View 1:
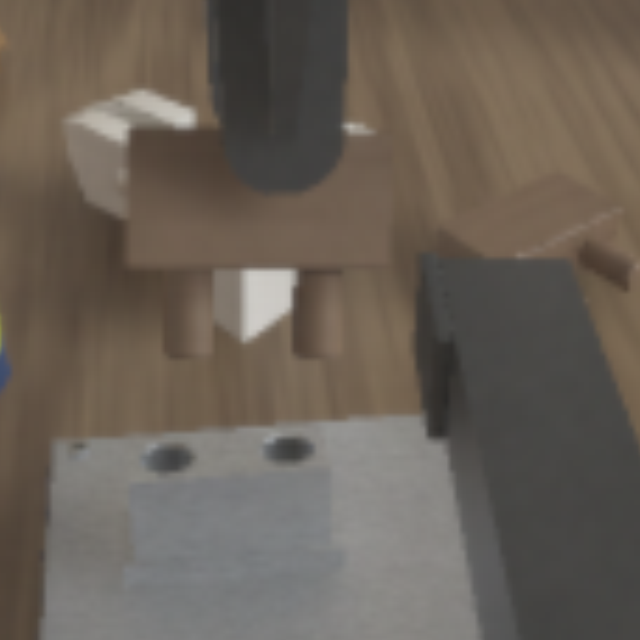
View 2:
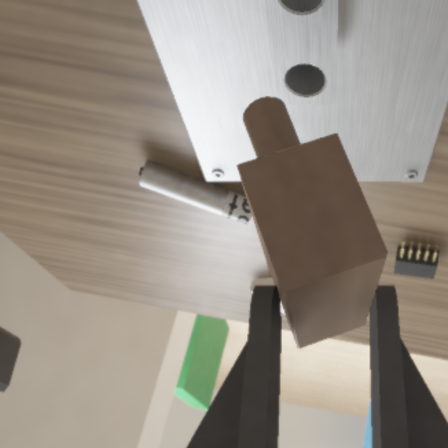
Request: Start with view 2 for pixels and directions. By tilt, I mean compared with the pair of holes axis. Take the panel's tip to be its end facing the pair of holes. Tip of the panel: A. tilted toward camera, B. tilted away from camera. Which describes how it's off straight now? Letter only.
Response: A
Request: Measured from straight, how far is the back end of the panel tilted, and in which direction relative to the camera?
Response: 2°, away from the camera
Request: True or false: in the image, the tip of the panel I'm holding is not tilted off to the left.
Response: False
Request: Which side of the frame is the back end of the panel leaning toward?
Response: Right
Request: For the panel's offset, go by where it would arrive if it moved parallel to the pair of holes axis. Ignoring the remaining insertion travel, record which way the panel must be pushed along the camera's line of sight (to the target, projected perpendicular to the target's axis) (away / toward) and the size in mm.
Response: Toward, 5 mm
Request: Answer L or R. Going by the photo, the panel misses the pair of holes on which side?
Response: L
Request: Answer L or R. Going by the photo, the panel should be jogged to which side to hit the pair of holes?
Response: R
